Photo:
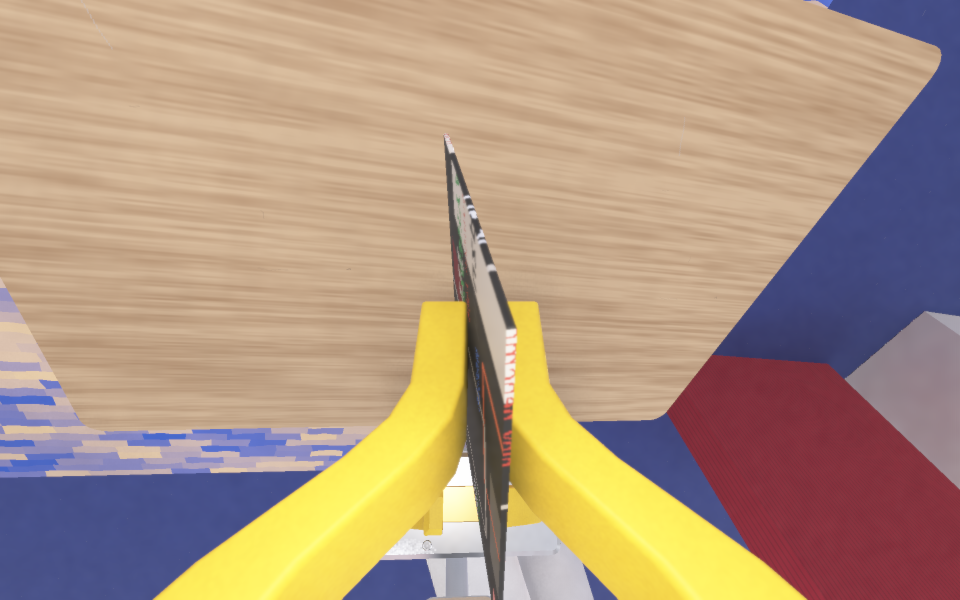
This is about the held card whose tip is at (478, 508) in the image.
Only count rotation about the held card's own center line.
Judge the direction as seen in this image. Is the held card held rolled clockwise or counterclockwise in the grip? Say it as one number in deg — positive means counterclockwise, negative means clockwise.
9.5
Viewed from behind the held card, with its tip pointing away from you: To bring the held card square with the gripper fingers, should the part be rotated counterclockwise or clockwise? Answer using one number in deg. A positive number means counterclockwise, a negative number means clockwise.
-9.5
